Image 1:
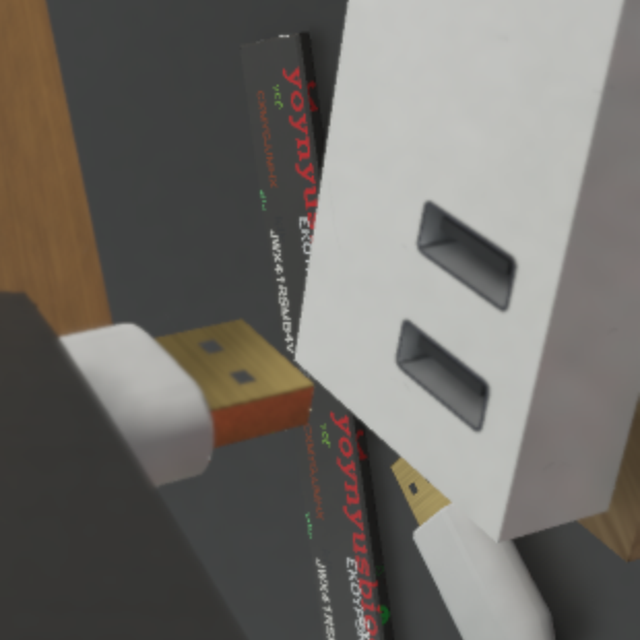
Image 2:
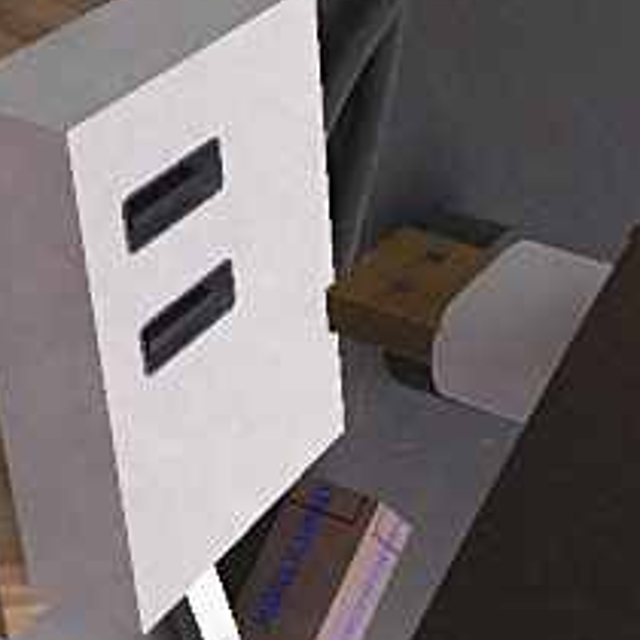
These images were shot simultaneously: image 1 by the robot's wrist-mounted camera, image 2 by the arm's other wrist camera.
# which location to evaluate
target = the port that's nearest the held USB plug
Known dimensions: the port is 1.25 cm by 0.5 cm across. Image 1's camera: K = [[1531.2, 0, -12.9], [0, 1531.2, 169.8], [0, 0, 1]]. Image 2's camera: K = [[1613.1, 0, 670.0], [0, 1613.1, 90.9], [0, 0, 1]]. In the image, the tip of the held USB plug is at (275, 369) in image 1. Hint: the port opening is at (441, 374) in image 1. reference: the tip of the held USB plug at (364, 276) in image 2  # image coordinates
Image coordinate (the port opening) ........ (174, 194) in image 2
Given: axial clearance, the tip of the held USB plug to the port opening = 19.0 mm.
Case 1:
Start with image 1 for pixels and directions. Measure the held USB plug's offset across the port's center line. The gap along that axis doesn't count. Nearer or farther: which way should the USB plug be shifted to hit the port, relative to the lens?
Farther
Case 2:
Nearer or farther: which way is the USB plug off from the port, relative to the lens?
Nearer
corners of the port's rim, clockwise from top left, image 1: (405, 321), (487, 386), (478, 429), (397, 363)
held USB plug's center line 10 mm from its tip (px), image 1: (183, 391)
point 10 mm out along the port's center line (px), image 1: (357, 394)
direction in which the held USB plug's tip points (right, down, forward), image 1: [0.91, -0.15, 0.39]
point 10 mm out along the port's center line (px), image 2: (266, 221)
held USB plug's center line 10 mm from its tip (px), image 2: (462, 307)
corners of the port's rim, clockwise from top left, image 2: (124, 202), (215, 140), (220, 186), (131, 251)
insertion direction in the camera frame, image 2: [-0.92, -0.22, 0.34]
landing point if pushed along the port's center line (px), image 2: (189, 223)
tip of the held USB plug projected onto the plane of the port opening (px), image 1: (438, 333)
